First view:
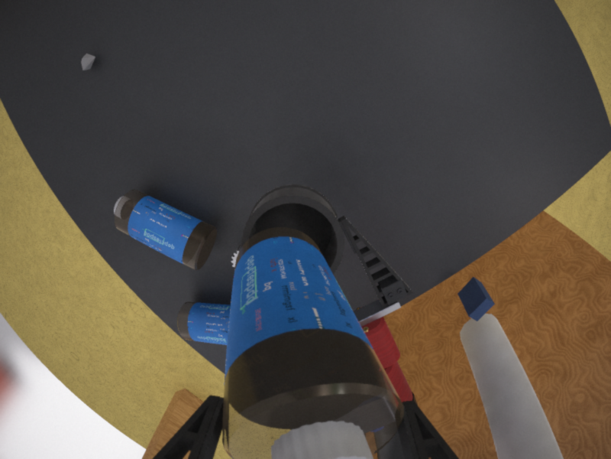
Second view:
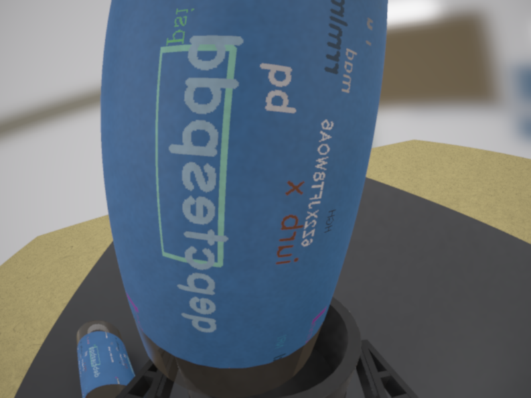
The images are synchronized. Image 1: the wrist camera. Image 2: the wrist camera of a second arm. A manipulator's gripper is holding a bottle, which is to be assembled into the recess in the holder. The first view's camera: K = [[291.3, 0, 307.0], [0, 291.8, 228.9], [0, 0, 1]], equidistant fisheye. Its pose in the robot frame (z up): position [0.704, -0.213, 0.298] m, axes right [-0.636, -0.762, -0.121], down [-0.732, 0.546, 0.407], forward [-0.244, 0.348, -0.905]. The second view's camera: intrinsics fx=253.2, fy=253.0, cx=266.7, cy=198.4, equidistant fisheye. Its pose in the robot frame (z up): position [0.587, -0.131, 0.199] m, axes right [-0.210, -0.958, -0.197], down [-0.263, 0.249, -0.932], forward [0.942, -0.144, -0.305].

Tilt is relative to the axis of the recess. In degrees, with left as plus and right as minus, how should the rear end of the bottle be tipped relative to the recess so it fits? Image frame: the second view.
+5°
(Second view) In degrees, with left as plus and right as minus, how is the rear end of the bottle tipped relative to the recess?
-5°
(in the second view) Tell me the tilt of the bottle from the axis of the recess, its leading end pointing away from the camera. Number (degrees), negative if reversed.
6
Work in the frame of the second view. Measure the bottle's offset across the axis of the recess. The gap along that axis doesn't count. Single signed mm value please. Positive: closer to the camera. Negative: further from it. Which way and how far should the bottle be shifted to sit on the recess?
-4.6
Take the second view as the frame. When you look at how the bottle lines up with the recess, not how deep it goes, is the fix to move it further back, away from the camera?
Yes
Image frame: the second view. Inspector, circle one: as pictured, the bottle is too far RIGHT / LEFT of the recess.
Left
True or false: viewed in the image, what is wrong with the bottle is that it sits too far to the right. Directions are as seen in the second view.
False
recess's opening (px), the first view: (292, 247)
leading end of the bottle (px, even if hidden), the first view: (279, 268)
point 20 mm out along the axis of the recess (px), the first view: (292, 258)
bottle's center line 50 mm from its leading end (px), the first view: (288, 312)
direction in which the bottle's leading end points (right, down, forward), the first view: [-0.17, -0.32, 0.93]
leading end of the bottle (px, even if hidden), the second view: (228, 322)
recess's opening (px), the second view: (267, 329)
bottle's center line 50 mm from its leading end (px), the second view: (233, 176)
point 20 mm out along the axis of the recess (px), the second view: (267, 286)
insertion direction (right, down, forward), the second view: [0.00, 0.96, 0.27]
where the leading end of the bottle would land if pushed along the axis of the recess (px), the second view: (230, 339)
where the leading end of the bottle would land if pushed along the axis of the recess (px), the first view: (280, 262)
